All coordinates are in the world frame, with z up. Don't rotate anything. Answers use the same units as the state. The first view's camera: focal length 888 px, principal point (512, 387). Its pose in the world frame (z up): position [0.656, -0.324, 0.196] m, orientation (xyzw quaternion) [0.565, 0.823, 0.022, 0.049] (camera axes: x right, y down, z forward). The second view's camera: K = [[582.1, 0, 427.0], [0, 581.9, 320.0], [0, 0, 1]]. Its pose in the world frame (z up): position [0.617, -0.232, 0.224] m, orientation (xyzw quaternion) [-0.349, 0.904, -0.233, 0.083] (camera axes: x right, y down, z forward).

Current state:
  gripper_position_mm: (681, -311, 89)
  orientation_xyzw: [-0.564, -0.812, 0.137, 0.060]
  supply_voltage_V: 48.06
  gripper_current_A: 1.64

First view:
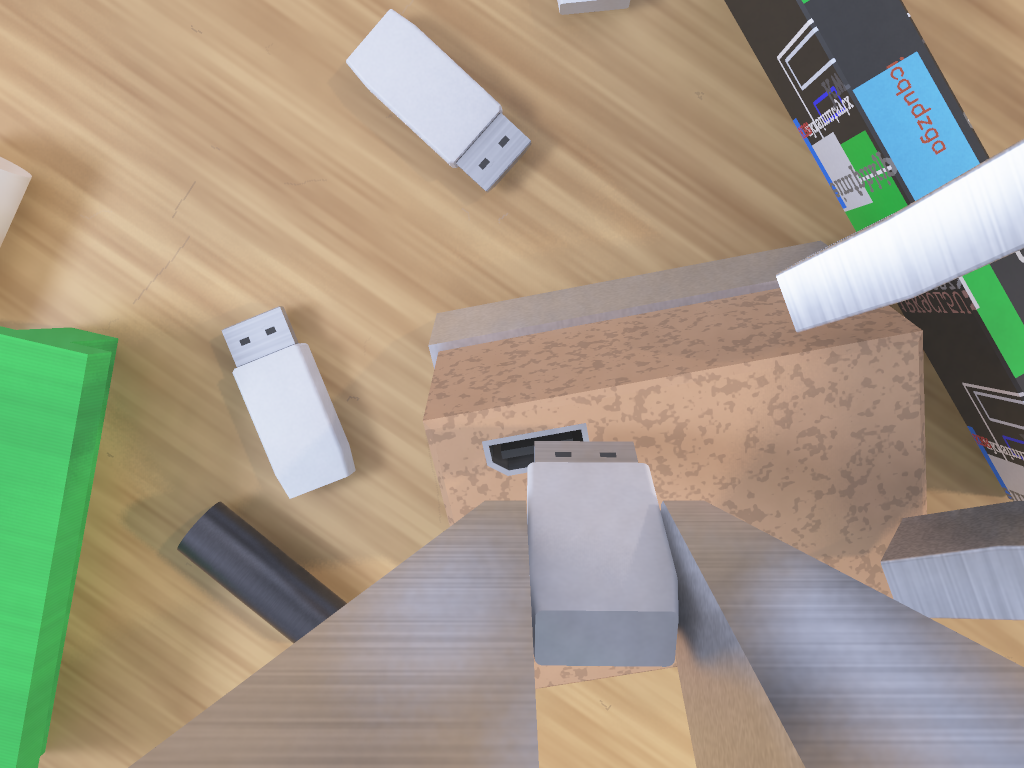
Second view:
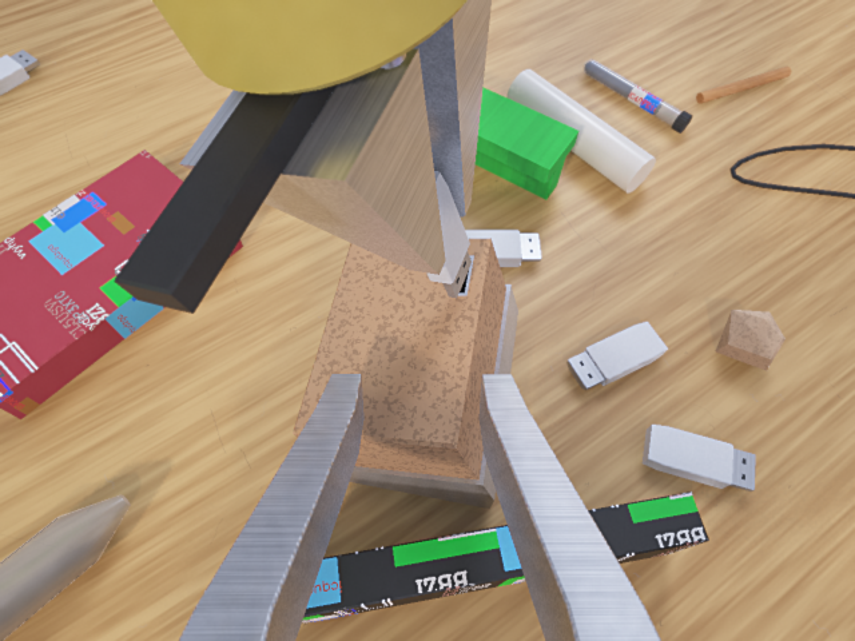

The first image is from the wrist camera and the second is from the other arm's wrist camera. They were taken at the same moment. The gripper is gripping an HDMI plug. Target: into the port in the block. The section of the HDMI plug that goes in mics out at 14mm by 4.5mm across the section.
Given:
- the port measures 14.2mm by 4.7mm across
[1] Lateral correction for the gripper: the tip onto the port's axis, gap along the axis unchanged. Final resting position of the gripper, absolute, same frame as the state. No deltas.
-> (686, -316, 88)
